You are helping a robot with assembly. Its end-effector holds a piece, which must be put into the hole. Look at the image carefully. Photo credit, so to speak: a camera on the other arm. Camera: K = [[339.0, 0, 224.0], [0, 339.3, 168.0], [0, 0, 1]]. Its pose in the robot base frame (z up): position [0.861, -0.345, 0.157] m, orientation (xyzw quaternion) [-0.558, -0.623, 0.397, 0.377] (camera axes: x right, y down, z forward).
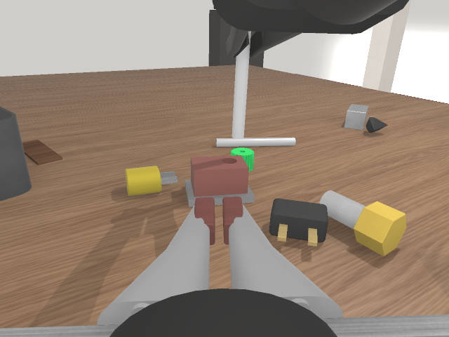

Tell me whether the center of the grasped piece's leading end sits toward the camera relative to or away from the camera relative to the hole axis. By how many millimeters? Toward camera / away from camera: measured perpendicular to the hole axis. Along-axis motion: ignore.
Unclear from this view: somewhere between 1.0 mm toward and 10.0 mm away. A closer look or another angle would help.
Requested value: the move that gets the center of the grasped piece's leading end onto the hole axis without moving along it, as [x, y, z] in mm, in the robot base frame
[7.4, -6.6, 0.0]
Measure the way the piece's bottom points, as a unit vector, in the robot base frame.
[-0.02, -0.02, -1.00]
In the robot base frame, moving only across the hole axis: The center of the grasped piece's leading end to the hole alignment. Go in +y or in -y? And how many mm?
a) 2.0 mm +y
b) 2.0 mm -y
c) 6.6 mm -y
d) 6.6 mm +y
c
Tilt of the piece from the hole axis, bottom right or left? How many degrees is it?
left, 1°
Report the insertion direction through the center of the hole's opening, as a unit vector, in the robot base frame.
[0.00, 0.00, -1.00]
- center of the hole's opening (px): (229, 160)
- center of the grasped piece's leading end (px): (237, 136)
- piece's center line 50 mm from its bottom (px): (241, 83)
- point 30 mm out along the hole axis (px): (230, 130)
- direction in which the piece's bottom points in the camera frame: [-0.04, 0.91, 0.42]
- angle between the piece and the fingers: 65°
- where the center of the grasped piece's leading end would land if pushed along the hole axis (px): (236, 158)
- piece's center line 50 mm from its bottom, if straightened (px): (240, 83)
